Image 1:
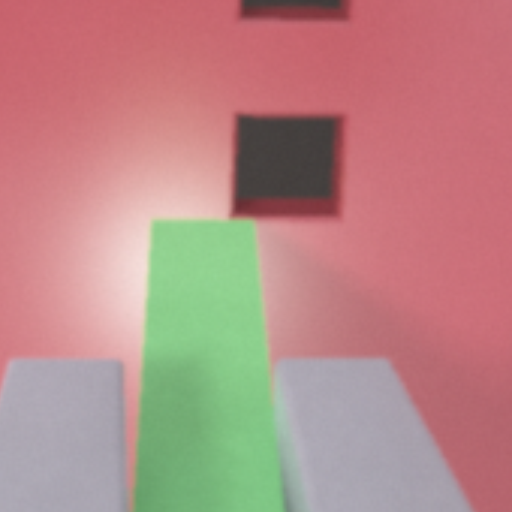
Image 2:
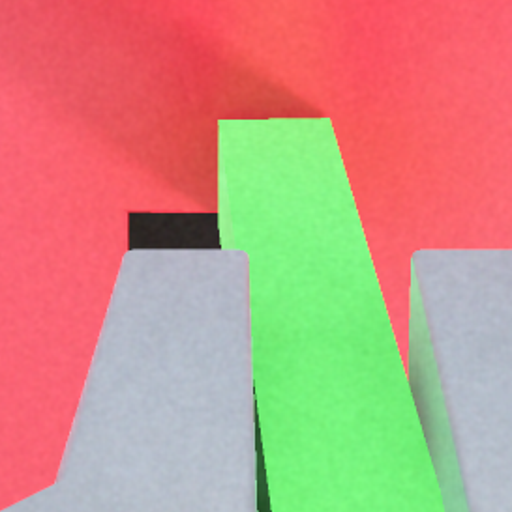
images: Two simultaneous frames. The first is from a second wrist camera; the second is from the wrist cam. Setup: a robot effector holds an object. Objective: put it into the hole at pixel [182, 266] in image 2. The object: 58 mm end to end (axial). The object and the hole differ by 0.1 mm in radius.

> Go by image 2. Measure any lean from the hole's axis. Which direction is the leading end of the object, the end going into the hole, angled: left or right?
left

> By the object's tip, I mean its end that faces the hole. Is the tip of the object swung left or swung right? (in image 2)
It's swung left.

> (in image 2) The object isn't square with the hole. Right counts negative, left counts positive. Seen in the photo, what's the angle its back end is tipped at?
-3°

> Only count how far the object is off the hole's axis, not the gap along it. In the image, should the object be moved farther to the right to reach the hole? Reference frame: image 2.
No

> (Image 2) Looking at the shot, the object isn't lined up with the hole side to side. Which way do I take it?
Left

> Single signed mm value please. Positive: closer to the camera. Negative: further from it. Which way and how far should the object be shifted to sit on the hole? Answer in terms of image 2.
-8.4

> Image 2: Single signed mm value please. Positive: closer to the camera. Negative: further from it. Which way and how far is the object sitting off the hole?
8.4
